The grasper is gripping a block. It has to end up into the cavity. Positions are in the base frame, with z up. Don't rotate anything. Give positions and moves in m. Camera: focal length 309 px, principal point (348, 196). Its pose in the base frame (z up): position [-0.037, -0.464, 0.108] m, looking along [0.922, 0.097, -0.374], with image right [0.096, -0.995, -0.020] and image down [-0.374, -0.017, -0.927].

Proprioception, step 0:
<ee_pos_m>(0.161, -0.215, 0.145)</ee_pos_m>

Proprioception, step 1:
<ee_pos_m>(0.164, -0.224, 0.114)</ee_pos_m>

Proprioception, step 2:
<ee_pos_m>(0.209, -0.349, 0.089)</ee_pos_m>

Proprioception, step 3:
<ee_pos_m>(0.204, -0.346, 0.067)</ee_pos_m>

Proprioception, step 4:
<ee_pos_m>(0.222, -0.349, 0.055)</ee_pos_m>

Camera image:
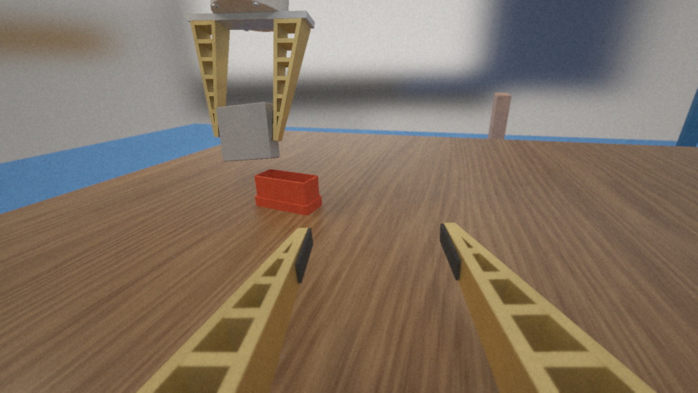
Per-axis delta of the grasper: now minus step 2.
(0.013, 0.000, -0.034)
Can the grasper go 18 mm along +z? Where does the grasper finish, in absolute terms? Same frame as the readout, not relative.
(0.222, -0.349, 0.073)
